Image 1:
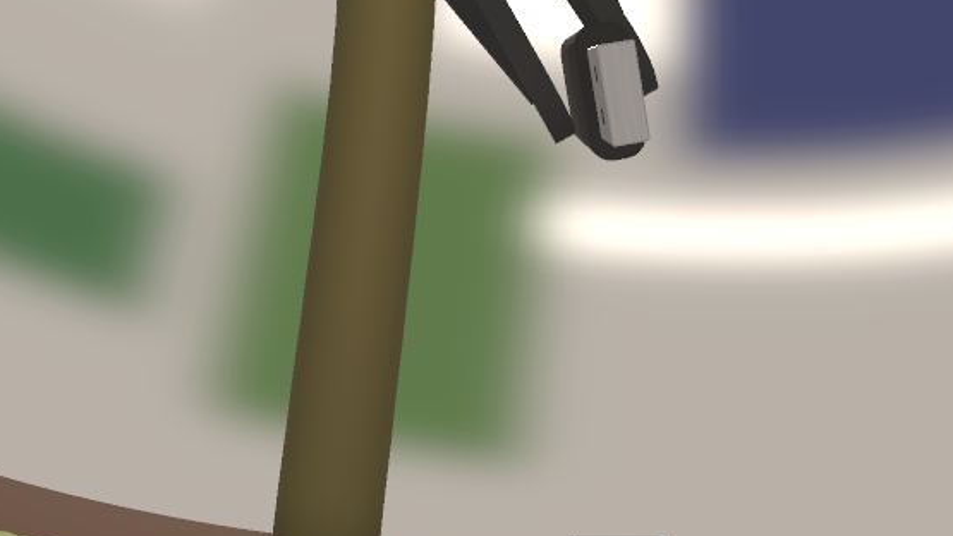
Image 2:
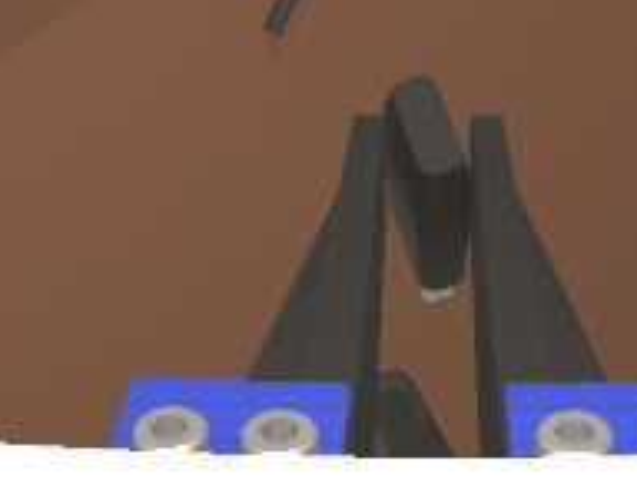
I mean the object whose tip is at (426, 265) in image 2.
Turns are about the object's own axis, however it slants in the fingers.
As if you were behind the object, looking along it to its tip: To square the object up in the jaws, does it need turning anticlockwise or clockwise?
Clockwise
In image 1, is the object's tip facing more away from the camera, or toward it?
Toward
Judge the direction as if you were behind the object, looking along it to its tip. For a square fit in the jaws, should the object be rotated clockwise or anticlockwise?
Clockwise
